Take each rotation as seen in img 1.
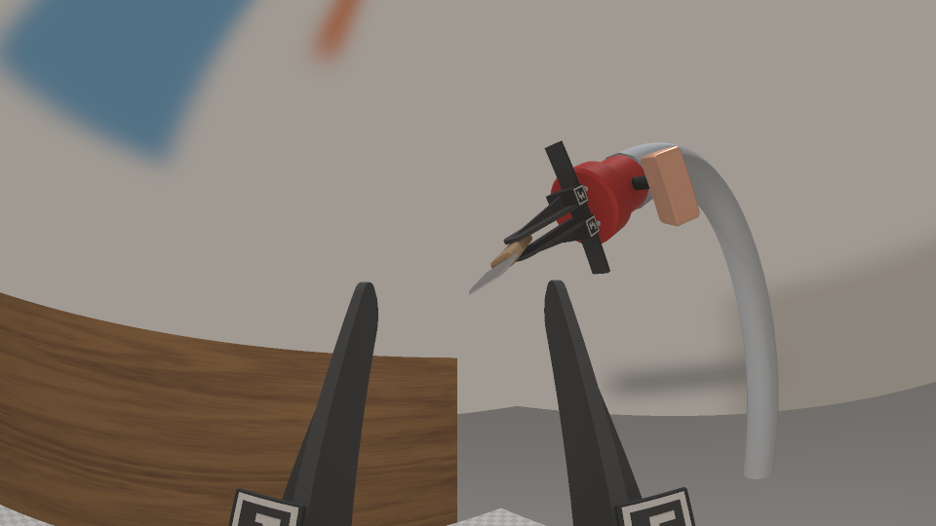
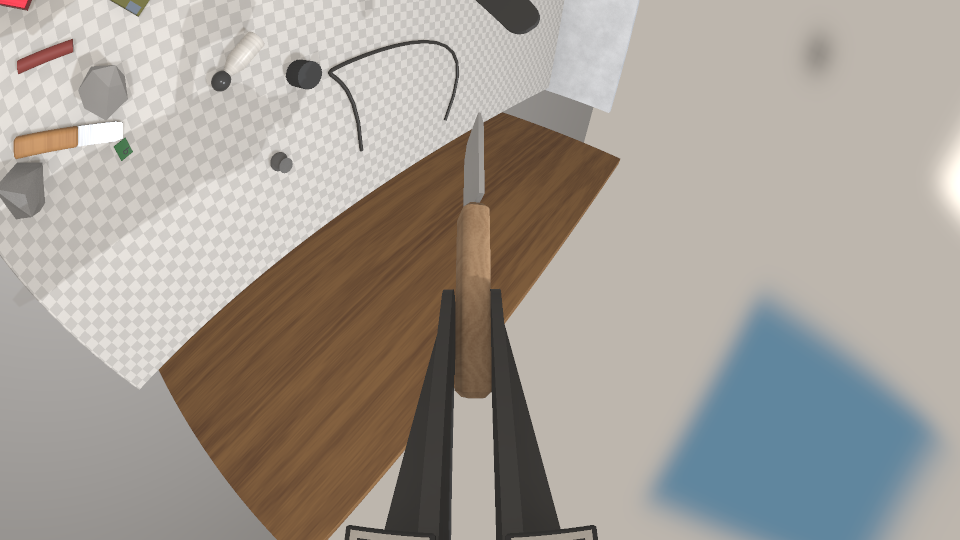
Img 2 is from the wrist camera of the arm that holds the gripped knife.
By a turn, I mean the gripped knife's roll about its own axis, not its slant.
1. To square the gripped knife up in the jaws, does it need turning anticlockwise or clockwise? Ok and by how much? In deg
14 degrees clockwise

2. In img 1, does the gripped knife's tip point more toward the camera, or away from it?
Toward
